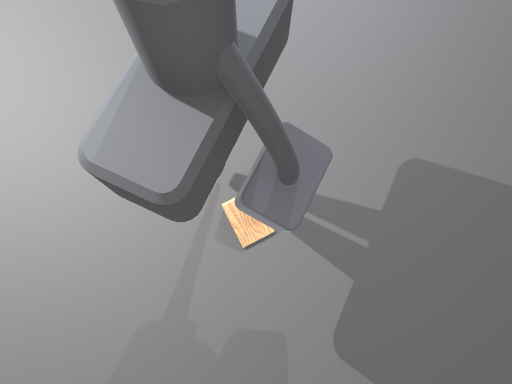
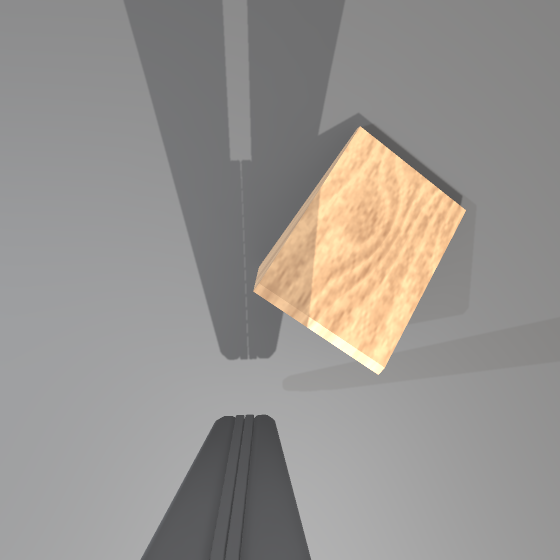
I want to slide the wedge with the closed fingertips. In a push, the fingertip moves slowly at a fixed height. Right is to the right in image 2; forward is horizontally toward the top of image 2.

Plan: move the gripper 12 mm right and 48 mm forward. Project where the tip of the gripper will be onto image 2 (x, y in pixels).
(299, 218)

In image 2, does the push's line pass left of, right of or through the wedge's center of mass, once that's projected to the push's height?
Left of it

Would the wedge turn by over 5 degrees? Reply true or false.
true

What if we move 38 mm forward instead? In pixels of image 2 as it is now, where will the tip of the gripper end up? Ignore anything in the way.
(241, 267)

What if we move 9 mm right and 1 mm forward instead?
(283, 417)

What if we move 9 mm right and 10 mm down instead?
(284, 398)

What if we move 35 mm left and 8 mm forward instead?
(93, 393)
